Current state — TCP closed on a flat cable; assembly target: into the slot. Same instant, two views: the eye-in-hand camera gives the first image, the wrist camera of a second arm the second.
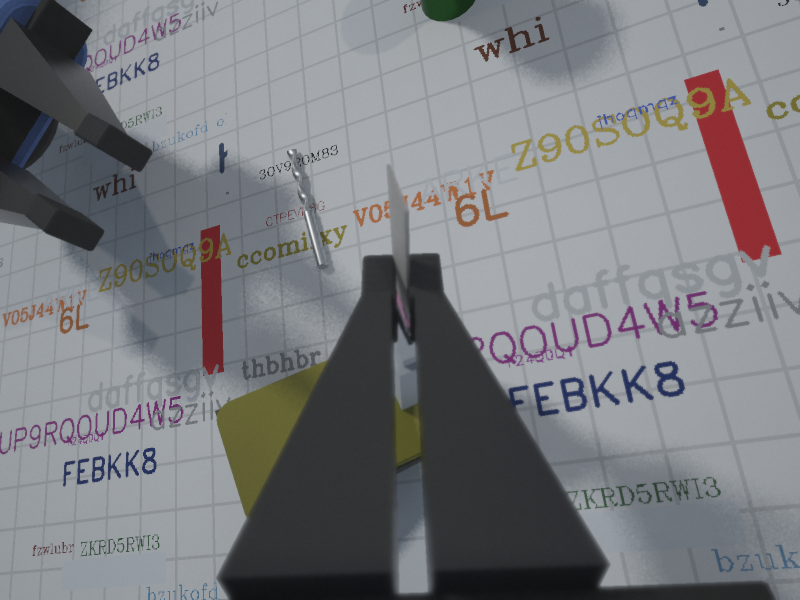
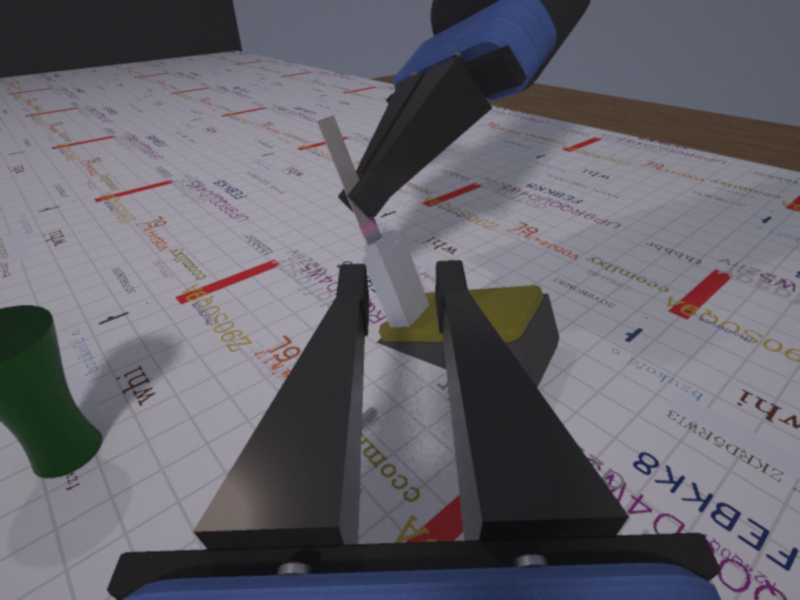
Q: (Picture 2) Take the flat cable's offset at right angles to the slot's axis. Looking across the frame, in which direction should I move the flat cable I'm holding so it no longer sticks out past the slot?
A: To the right.
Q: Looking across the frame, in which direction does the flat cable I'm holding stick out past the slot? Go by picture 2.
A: To the left.
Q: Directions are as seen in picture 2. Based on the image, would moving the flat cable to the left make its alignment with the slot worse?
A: Yes
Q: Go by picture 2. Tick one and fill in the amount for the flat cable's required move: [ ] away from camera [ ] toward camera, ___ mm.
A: Away from camera, 2 mm
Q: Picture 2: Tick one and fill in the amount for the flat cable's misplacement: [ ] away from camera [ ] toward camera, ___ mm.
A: Toward camera, 2 mm
